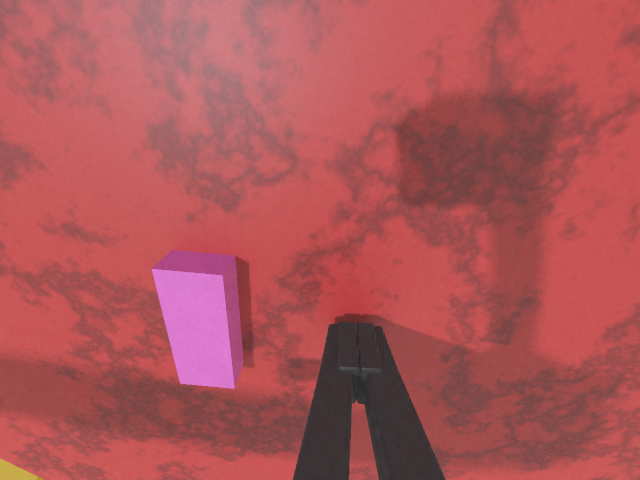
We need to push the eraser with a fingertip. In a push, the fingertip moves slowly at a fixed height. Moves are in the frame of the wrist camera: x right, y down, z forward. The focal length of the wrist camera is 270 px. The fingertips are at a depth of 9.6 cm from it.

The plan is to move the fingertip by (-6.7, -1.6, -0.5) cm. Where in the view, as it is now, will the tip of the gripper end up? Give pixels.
(155, 295)

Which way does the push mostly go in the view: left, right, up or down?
left

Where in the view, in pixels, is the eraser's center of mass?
(205, 324)

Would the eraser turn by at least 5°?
Yes
